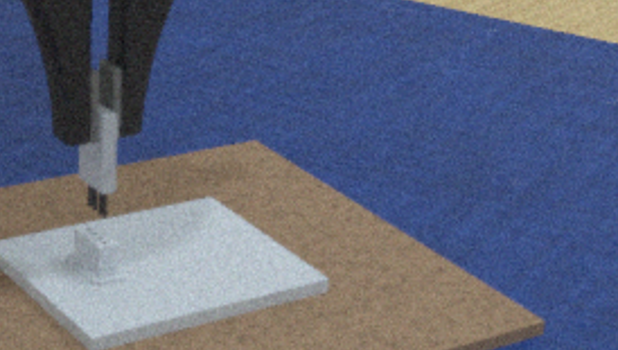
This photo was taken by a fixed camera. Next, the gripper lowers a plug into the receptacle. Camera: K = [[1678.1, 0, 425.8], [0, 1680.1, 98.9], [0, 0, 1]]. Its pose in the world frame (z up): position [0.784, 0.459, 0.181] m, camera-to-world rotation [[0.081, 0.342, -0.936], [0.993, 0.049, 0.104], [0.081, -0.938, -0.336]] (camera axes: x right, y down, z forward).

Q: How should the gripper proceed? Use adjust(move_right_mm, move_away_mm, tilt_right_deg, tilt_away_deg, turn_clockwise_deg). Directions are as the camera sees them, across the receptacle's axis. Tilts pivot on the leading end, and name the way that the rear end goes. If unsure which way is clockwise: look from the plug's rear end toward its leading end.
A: adjust(0.0, 0.0, 0, 0, 0)
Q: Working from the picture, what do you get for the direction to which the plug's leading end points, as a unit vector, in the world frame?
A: [0.01, 0.01, -1.00]
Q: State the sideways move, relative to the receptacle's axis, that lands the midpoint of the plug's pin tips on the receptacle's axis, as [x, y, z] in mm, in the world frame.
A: [0.0, 0.0, 0.0]
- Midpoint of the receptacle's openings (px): (96, 235)
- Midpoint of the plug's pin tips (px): (97, 211)
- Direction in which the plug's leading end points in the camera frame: [-0.07, 0.94, 0.33]
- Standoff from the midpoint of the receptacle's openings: 6.1 mm
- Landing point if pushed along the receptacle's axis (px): (96, 235)
